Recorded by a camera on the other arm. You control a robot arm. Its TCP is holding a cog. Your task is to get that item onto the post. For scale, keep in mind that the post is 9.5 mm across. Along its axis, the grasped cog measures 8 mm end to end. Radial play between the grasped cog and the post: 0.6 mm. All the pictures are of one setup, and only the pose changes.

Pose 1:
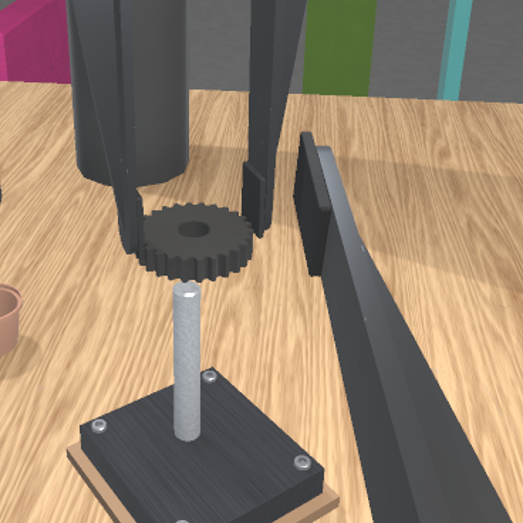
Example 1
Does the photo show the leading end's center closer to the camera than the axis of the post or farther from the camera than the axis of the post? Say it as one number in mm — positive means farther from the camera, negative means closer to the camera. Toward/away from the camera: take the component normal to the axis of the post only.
-5.3
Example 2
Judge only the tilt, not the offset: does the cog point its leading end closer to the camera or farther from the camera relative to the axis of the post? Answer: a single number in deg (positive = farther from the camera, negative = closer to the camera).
0.1
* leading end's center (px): x=193, y=250
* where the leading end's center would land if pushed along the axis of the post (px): x=193, y=295
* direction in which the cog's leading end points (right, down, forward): [0.02, 0.91, 0.41]

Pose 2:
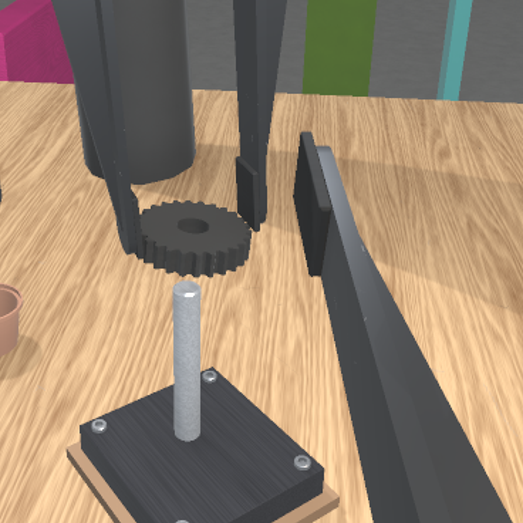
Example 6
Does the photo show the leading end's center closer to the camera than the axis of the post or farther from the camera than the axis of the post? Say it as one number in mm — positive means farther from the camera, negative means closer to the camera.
-3.3
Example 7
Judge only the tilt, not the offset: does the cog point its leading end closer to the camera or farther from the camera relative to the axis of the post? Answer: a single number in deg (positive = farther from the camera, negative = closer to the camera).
-1.5
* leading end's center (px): x=191, y=247
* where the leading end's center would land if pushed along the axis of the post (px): x=191, y=292
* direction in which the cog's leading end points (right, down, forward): [-0.07, 0.92, 0.39]

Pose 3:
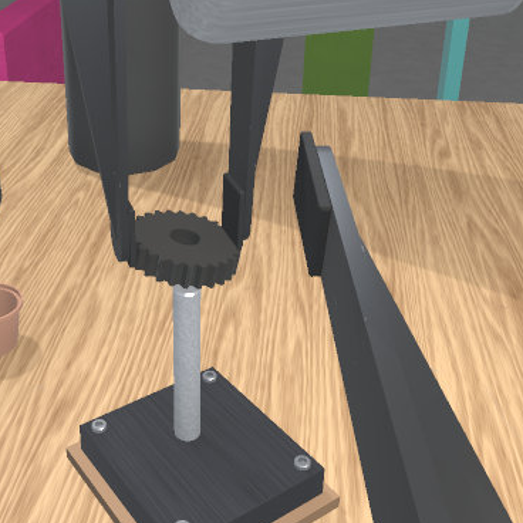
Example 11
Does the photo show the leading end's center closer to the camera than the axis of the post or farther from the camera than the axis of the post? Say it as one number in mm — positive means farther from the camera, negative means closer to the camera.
0.6
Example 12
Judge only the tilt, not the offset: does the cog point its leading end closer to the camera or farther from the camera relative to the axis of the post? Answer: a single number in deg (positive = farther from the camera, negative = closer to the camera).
-1.3
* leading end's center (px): x=180, y=257
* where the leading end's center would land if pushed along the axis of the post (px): x=181, y=286
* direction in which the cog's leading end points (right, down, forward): [-0.17, 0.91, 0.39]

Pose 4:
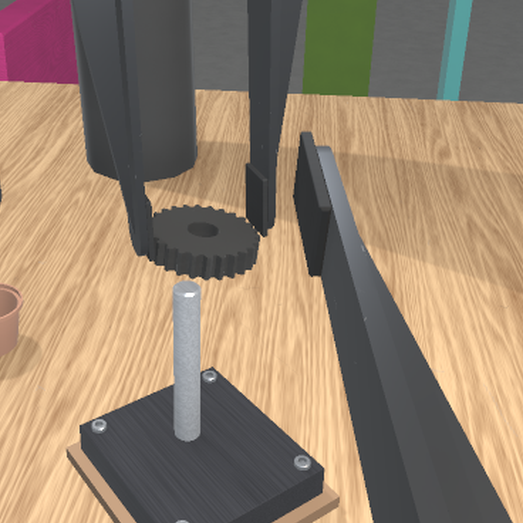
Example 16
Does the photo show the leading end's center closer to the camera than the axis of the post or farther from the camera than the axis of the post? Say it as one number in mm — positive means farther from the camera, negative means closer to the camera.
1.8
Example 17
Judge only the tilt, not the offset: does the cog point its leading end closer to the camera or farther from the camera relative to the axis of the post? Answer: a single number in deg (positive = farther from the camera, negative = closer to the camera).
-2.1
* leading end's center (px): x=200, y=251
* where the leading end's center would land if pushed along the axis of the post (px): x=200, y=284
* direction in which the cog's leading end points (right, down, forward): [-0.09, 0.92, 0.38]

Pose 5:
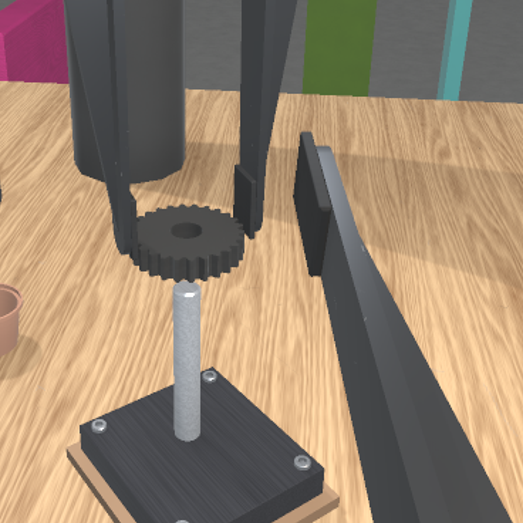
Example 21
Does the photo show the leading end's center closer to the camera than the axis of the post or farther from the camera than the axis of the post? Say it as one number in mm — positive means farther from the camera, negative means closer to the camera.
0.0
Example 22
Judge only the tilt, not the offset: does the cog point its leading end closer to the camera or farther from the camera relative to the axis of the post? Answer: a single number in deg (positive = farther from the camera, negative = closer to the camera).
0.0
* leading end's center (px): x=186, y=251
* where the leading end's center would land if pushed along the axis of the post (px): x=186, y=286
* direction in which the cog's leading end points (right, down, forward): [0.01, 0.91, 0.41]

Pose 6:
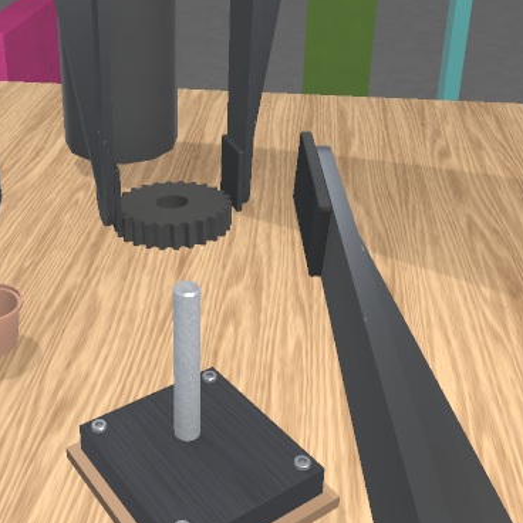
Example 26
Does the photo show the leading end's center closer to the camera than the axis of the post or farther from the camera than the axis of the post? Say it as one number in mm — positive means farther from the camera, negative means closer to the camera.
-2.2
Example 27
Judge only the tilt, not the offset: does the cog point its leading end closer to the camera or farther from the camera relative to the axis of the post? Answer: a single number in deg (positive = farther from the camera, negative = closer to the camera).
-4.9
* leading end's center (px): x=172, y=224
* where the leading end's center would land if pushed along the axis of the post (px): x=173, y=290
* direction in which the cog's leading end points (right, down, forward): [0.04, 0.94, 0.33]

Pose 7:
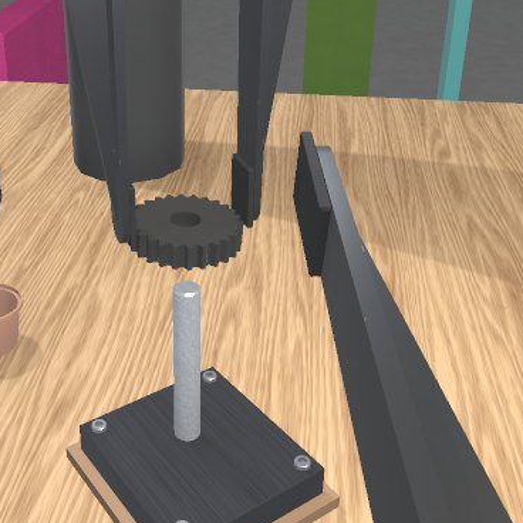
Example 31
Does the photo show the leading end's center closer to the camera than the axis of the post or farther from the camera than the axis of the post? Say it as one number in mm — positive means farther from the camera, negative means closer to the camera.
1.5
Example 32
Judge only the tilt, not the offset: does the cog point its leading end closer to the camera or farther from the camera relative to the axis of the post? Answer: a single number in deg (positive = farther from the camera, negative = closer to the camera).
-1.0
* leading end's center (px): x=184, y=240
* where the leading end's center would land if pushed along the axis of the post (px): x=184, y=284
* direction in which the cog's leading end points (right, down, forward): [-0.03, 0.92, 0.39]

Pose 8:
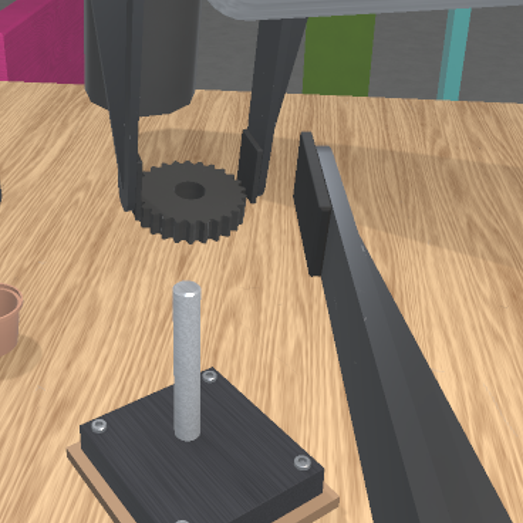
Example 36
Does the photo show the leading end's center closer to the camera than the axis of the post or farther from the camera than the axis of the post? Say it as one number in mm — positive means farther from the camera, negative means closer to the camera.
10.5
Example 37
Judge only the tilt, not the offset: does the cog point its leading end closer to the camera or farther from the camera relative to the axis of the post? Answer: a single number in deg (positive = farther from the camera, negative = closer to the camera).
7.4
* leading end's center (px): x=188, y=210
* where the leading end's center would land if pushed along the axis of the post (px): x=188, y=270
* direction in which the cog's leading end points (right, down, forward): [-0.05, 0.85, 0.52]
